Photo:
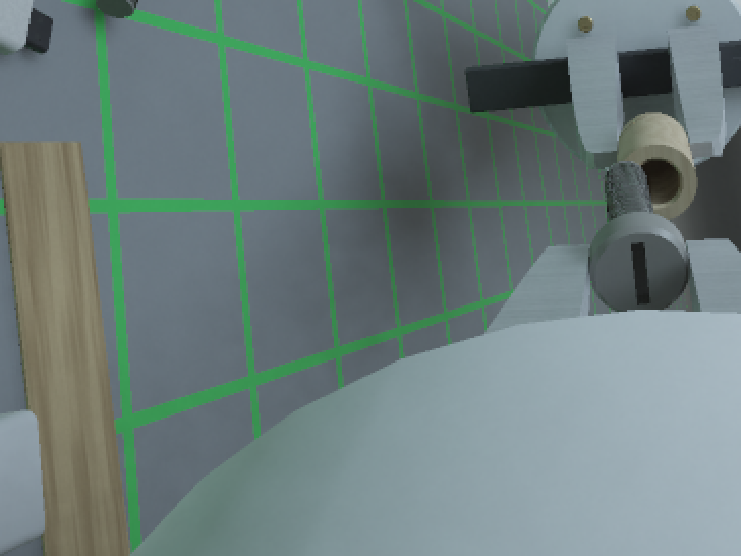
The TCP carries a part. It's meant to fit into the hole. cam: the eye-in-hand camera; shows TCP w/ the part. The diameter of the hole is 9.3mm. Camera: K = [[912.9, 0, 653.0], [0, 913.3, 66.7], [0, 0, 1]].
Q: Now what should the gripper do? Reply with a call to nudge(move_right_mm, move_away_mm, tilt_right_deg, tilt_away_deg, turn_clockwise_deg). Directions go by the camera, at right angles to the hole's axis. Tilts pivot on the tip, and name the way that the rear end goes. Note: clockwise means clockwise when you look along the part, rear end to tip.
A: nudge(6.1, 4.4, -4, -6, 0)
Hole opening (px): [656, 183]
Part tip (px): [624, 179]
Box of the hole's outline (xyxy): [633, 160, 680, 205]
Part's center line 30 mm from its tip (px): [637, 257]
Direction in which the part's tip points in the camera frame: [-0.10, -0.29, 0.95]
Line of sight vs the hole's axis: 18 degrees
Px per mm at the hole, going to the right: 5.0
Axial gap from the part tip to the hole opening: 10 mm
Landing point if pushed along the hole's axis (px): [624, 163]
